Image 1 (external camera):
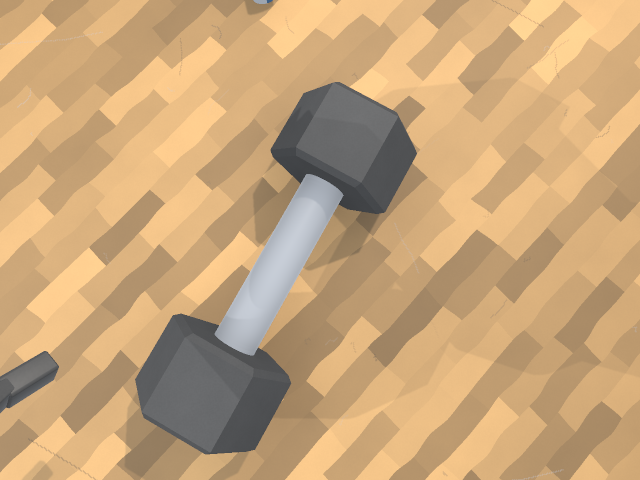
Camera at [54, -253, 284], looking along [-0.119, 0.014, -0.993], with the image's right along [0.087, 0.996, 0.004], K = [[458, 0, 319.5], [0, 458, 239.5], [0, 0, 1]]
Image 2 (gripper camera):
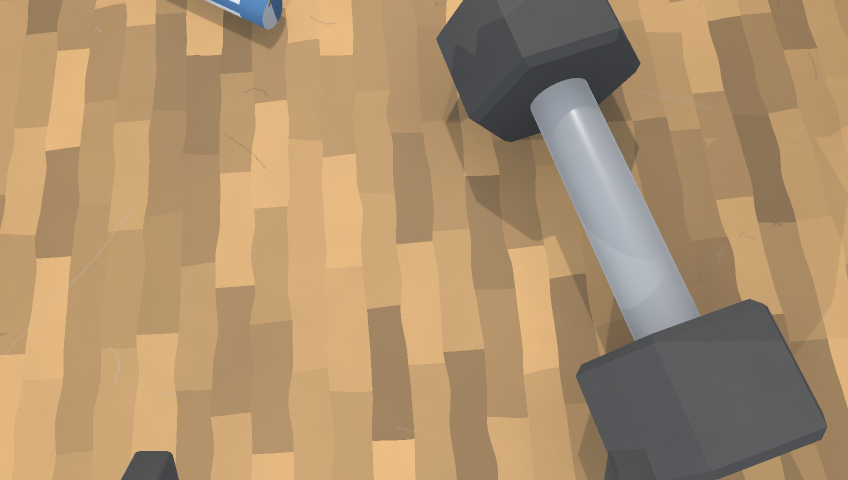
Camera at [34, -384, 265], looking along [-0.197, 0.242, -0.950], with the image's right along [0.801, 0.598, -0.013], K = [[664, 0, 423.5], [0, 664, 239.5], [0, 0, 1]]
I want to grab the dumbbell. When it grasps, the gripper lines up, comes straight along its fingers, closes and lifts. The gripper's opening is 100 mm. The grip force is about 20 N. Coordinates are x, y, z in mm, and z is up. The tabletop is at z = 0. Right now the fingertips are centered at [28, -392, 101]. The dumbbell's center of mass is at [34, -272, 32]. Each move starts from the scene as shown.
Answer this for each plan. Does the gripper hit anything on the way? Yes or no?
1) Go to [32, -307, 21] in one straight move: Yes
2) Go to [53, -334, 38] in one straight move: Yes
